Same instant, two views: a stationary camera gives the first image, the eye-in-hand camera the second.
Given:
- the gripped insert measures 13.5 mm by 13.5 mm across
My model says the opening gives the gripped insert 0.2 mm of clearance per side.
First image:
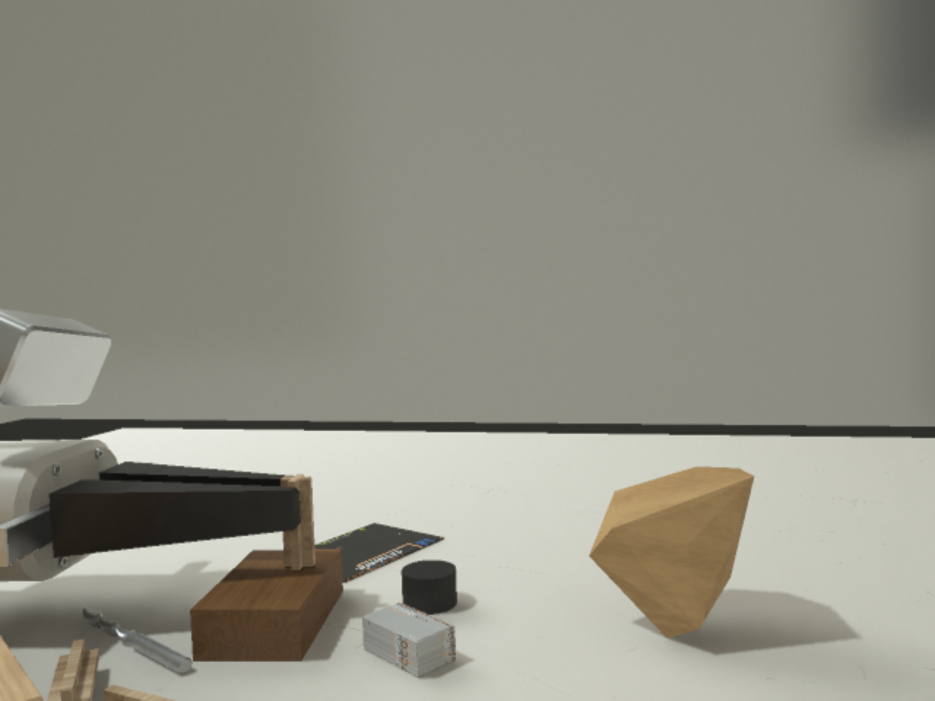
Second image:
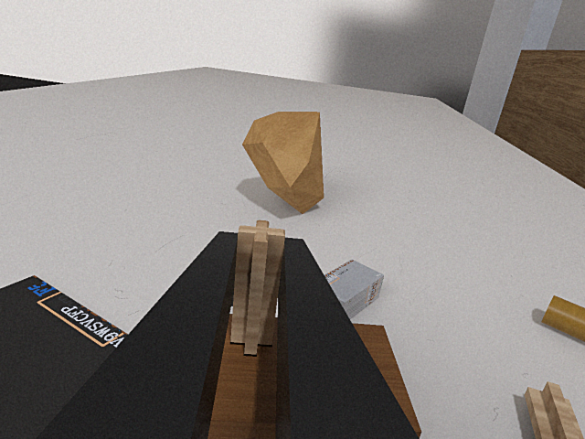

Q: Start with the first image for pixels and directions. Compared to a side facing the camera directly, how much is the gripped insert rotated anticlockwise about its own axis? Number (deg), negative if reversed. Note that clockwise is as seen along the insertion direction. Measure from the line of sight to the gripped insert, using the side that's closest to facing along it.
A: -17
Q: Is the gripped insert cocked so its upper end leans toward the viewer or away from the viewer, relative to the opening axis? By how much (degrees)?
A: 0°
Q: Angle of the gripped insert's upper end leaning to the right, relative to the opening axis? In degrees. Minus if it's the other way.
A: 0
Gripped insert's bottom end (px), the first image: (300, 566)
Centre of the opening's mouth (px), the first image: (300, 566)
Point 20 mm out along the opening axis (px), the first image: (298, 523)
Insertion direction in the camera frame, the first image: [0.03, 1.00, 0.07]
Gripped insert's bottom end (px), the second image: (251, 340)
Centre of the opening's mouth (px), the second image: (251, 341)
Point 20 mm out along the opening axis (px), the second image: (256, 290)
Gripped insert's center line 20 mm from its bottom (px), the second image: (256, 290)
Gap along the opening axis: 0.2 mm
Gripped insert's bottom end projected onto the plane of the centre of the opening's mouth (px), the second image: (251, 341)
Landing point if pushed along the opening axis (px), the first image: (300, 566)
